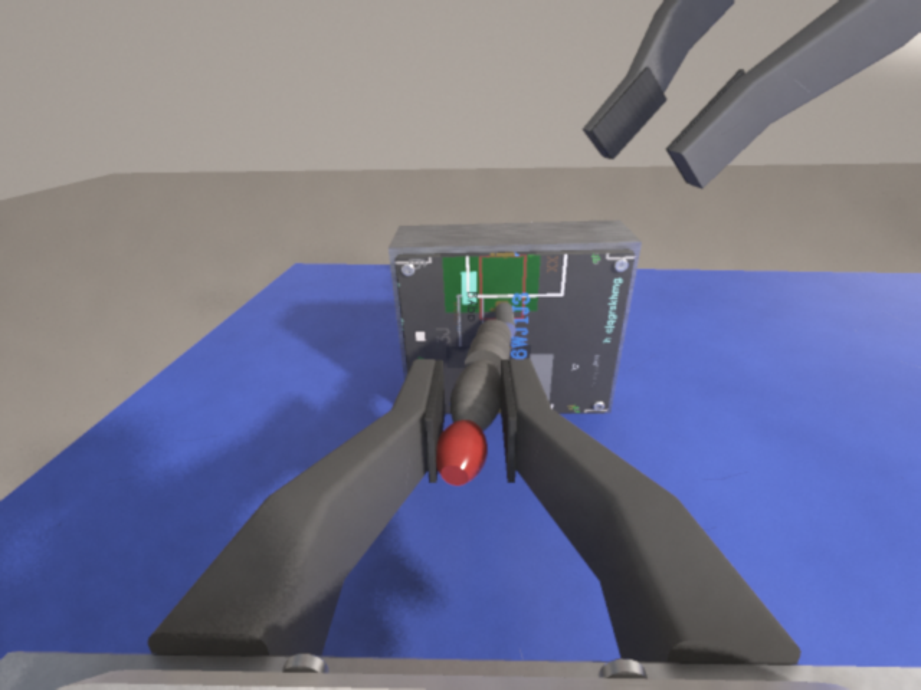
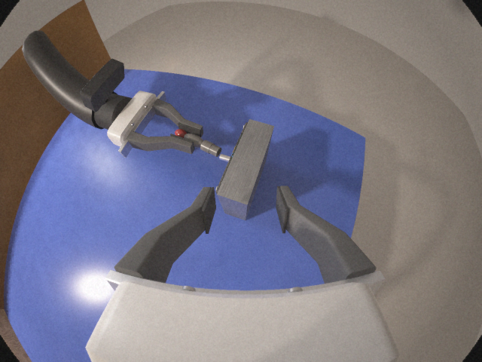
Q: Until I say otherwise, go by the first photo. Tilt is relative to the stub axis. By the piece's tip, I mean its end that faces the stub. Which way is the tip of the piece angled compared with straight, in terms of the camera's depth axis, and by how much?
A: Away from the camera, 2°
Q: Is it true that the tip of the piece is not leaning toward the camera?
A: Yes
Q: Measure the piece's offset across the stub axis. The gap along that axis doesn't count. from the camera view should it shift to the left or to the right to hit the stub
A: to the right
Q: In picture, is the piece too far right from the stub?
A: No
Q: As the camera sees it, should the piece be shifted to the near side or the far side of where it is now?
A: the far side
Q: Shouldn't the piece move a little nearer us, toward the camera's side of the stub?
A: No
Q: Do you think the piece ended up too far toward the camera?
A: Yes
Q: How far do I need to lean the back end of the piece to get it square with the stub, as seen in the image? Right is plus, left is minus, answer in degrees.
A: 10°
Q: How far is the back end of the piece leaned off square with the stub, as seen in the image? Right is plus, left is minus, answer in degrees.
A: -10°
